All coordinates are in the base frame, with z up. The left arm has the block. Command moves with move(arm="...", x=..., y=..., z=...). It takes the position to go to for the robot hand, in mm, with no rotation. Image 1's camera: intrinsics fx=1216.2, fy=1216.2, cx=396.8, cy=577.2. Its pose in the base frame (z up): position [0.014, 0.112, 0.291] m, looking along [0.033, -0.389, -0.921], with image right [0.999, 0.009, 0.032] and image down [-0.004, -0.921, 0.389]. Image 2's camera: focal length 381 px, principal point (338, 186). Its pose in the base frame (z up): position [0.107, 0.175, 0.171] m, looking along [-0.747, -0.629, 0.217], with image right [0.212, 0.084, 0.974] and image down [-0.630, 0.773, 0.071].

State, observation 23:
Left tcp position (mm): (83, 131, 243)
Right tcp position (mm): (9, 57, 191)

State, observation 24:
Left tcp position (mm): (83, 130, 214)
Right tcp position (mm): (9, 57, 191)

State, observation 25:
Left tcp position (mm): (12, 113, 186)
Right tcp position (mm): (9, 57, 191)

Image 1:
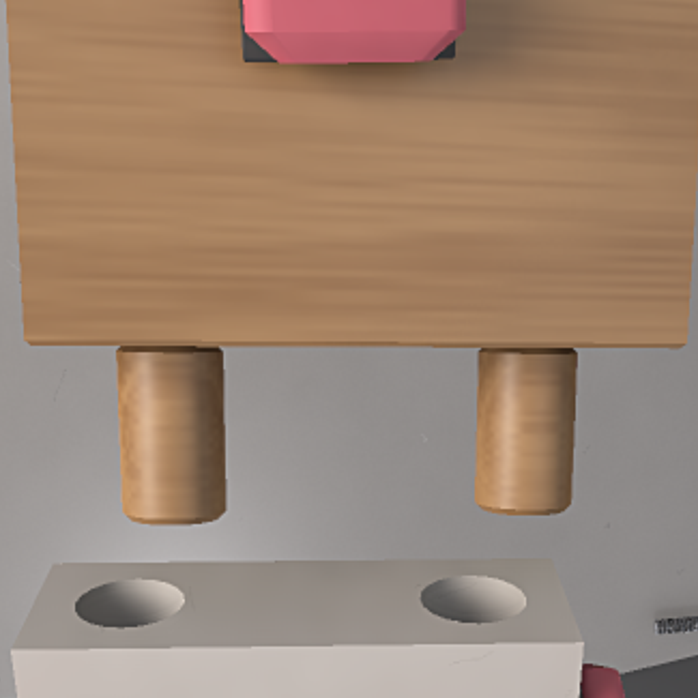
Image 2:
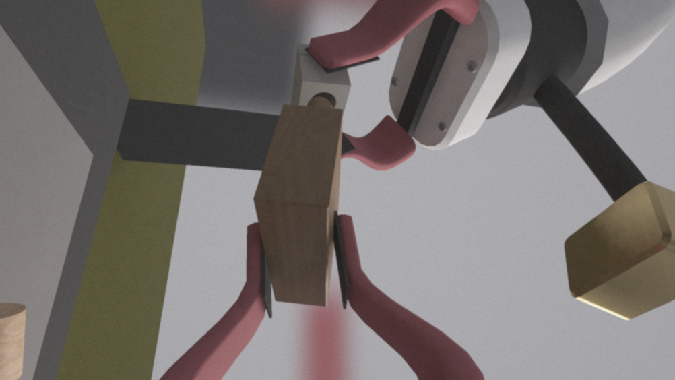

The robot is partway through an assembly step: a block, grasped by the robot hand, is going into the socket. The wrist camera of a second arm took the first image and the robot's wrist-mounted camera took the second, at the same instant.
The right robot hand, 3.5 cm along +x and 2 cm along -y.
move(arm="right", x=44, y=37, z=191)
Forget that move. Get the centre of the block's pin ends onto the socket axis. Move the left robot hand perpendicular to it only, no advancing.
move(arm="left", x=7, y=113, z=186)
